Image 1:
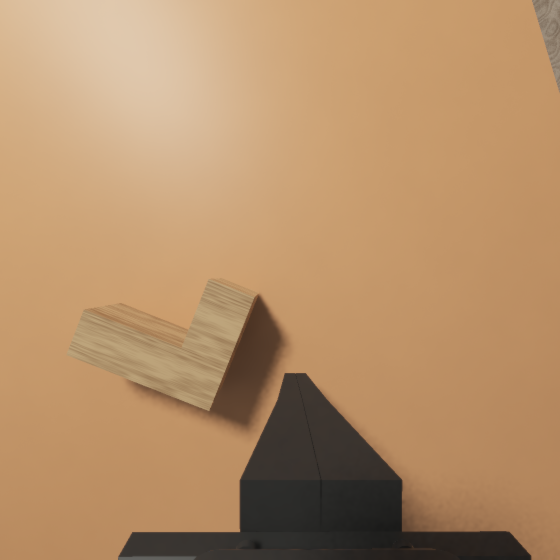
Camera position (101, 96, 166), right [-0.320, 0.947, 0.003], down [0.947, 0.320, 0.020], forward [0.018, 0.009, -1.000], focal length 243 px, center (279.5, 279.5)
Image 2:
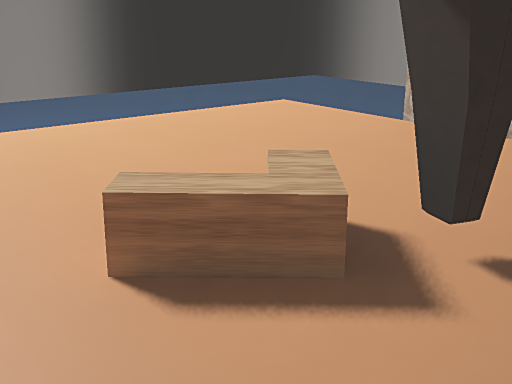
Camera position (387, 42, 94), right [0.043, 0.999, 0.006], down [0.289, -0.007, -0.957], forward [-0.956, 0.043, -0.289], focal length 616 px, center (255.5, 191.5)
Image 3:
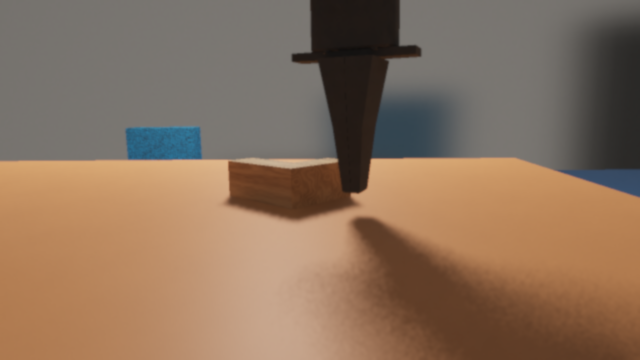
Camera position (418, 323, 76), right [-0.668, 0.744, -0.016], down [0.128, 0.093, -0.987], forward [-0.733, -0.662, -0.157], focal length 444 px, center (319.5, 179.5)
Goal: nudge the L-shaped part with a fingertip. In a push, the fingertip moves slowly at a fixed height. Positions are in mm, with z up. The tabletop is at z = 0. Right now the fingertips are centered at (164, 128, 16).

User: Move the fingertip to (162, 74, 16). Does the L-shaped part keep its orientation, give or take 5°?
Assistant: Yes
